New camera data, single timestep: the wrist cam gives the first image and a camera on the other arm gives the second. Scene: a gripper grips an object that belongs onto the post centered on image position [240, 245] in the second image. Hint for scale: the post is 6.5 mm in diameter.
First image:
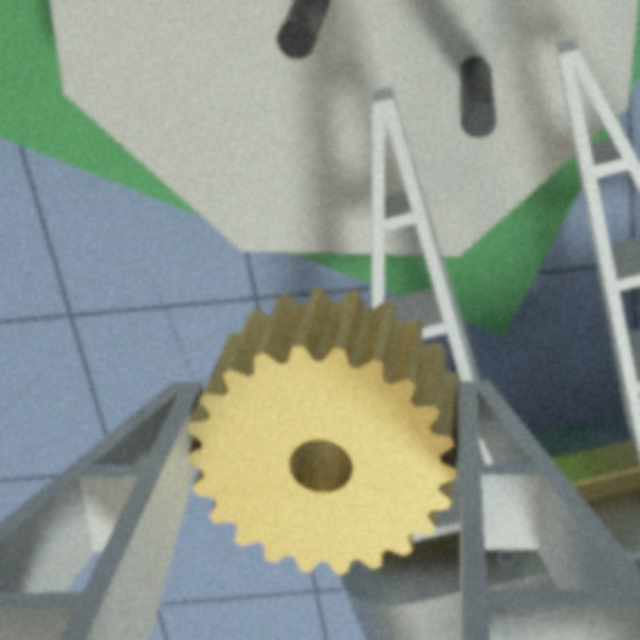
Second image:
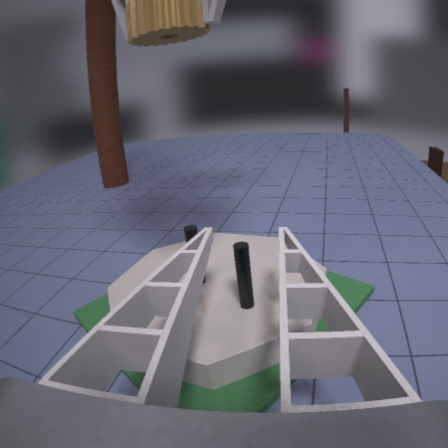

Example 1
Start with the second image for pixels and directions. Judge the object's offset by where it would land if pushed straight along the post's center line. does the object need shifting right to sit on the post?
yes

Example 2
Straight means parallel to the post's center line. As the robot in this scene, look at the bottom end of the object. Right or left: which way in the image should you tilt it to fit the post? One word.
left

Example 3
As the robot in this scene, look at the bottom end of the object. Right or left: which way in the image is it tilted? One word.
right
